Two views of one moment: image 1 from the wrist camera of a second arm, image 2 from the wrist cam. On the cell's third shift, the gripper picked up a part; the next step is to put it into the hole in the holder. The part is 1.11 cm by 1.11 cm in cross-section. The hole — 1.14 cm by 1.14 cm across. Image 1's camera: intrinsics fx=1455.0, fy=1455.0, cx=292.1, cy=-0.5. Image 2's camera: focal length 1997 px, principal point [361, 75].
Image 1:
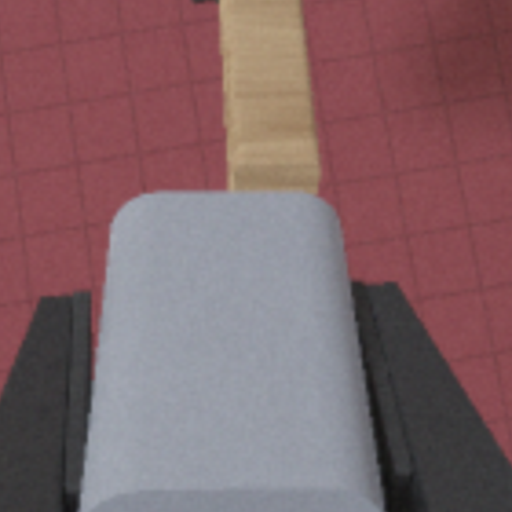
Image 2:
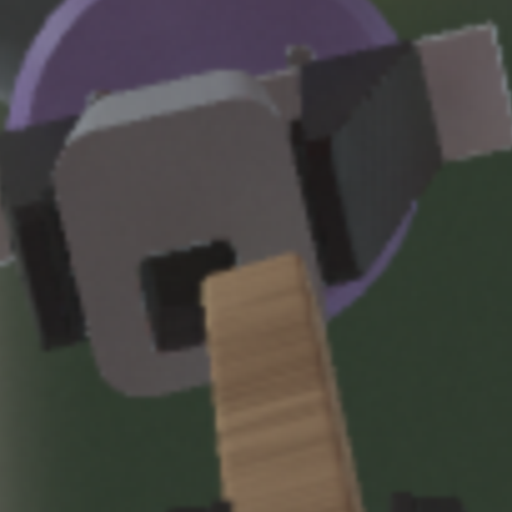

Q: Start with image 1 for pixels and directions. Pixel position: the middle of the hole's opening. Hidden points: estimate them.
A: [218, 265]
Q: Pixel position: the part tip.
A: [275, 192]
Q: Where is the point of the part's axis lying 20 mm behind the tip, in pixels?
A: [266, 86]
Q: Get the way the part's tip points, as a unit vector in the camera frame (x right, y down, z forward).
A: [0.07, 0.65, -0.76]
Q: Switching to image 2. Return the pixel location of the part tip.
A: [264, 309]
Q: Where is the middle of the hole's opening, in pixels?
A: [194, 297]
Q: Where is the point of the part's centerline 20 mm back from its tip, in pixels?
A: [279, 404]
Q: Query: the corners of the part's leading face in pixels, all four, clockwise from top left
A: [199, 278], [300, 250], [327, 338], [228, 366]
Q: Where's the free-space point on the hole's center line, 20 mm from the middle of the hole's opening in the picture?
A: [195, 331]
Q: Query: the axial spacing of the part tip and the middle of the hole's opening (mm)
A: 17
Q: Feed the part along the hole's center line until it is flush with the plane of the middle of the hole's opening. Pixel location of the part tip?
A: [258, 281]
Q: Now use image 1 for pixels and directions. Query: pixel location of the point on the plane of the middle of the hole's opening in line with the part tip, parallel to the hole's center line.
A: [281, 265]
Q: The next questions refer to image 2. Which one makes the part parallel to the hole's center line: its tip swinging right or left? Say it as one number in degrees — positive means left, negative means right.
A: -2.1
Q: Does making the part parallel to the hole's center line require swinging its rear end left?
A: Yes
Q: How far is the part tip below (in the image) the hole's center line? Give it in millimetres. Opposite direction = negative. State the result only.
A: -2
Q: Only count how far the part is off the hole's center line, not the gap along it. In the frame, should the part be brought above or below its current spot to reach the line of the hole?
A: Below
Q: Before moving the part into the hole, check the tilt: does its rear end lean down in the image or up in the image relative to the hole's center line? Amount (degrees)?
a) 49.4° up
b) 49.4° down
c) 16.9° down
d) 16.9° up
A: c
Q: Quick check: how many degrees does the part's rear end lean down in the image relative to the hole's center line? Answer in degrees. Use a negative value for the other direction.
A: +16.9
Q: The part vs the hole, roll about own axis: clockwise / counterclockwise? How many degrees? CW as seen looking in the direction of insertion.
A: 3.4° counterclockwise
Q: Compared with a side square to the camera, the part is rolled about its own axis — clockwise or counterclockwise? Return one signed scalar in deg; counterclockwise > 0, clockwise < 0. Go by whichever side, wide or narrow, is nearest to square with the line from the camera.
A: +7.2
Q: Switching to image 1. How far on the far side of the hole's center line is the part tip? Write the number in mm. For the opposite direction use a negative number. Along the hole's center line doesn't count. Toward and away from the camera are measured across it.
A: 0
